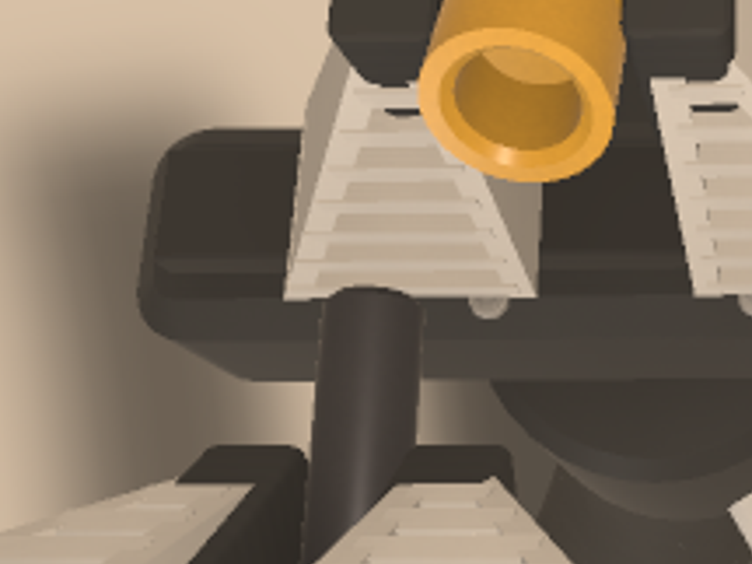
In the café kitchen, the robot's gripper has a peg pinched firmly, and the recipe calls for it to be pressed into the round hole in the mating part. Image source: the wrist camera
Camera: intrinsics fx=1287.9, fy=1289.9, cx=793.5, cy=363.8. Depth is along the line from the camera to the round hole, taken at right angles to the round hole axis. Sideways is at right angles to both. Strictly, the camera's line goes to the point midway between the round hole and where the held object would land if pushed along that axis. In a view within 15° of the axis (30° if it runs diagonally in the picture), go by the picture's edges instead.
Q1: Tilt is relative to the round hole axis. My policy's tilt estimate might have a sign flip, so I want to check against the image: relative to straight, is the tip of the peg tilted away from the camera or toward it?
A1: The tip is tilted toward the camera.
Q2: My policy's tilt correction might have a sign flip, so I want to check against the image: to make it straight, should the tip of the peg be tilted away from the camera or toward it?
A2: The tip should be tilted away from the camera.
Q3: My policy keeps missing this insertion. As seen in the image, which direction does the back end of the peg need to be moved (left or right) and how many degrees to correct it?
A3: Left, 11 degrees
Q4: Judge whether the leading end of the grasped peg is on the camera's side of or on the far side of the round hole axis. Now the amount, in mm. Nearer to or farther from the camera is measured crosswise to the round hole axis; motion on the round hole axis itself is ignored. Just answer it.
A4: Far side, 26.7 mm
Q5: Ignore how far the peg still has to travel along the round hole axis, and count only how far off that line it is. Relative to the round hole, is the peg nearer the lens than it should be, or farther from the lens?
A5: Farther
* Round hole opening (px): (516, 109)
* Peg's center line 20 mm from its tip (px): (359, 504)
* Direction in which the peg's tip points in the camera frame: [-0.02, -0.96, 0.27]
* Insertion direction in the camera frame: [0.02, -0.77, 0.64]
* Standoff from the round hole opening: 1.7 mm
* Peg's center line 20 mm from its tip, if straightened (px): (322, 468)
